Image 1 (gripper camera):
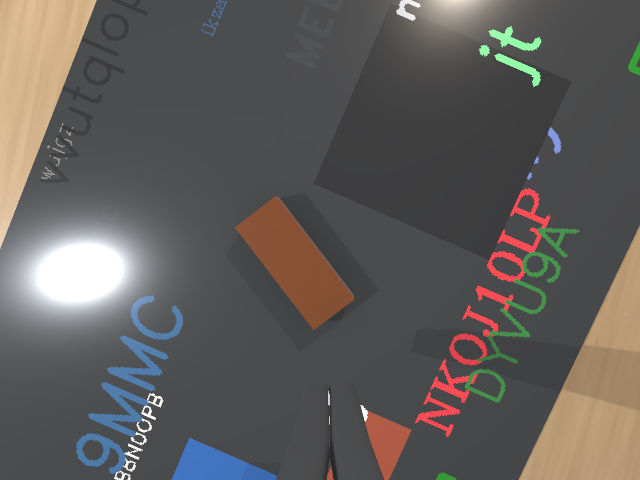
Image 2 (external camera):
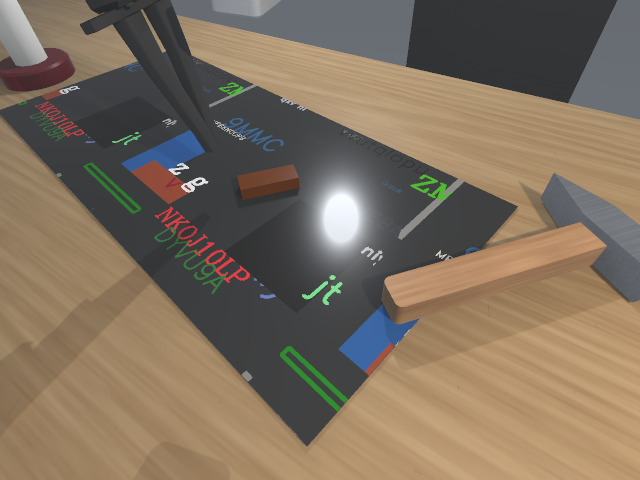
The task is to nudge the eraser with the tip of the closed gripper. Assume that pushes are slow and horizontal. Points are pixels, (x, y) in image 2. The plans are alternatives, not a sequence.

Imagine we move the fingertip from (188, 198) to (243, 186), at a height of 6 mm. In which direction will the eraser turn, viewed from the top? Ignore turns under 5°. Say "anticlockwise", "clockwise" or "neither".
neither

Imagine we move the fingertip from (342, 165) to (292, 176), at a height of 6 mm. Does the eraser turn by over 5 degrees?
No

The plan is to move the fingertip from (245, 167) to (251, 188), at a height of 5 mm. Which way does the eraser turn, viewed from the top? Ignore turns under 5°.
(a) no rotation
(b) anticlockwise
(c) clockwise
b

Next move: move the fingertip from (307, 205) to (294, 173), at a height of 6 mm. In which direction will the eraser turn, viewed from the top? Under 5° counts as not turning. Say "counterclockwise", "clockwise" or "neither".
counterclockwise

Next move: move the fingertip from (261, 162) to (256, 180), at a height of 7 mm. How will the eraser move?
It slides, and turns counterclockwise by about 30° (seen from above).

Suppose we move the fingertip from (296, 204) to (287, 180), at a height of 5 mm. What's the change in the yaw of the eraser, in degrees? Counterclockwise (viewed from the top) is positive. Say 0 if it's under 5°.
31

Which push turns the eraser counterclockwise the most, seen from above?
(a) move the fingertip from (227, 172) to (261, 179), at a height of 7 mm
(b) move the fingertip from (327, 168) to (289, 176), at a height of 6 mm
(a)
